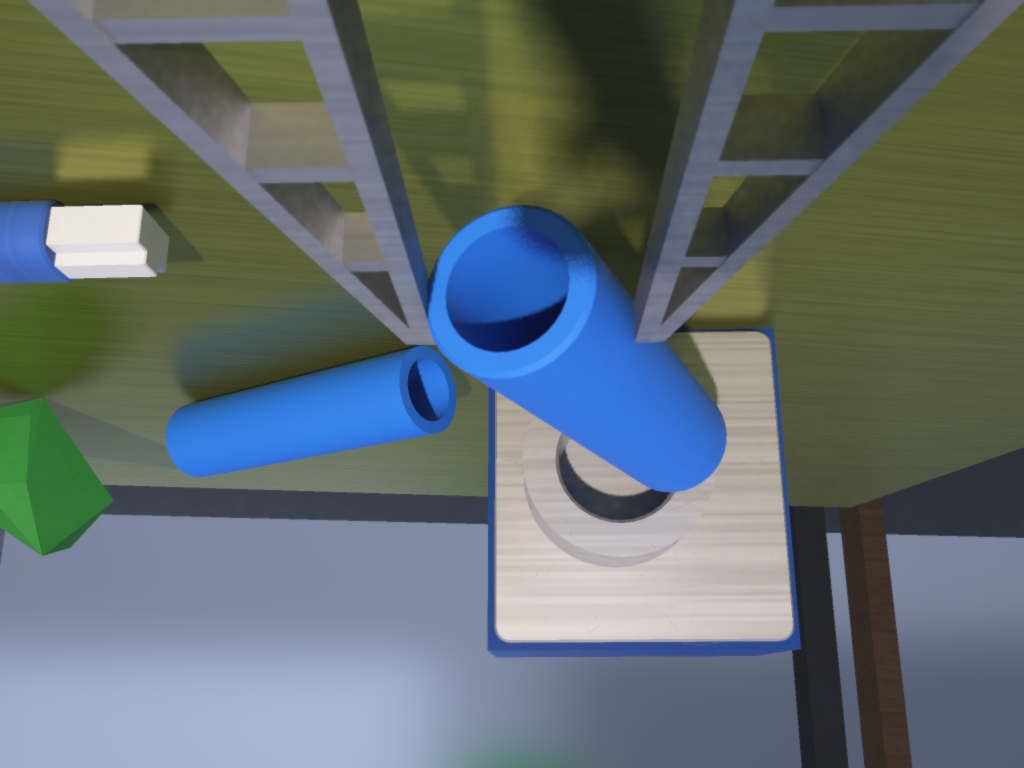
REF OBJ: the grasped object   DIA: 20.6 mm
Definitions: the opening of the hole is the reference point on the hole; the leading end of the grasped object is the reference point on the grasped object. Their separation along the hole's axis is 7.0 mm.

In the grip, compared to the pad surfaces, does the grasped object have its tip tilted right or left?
Right

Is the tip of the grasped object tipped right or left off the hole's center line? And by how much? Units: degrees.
20 degrees right

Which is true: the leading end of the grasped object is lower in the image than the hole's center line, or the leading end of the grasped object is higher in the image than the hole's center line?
Higher

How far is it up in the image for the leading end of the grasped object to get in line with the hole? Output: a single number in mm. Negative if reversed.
-2.5

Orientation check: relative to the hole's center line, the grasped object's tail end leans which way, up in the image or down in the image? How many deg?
2 degrees down

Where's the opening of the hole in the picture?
(619, 459)

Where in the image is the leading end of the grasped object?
(671, 437)

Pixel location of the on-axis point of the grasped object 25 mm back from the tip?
(637, 407)

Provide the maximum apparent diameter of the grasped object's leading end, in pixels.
110

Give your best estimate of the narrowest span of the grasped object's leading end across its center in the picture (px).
105

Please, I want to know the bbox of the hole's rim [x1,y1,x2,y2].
[559, 402, 679, 518]

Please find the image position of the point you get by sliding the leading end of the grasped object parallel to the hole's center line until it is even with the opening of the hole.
(666, 446)
